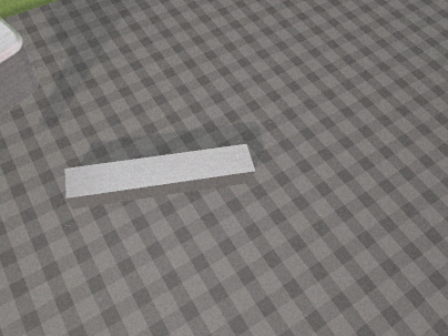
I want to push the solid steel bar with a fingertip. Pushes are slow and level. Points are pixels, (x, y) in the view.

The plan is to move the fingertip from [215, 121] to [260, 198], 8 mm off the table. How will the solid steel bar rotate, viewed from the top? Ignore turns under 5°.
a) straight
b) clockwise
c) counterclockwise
b
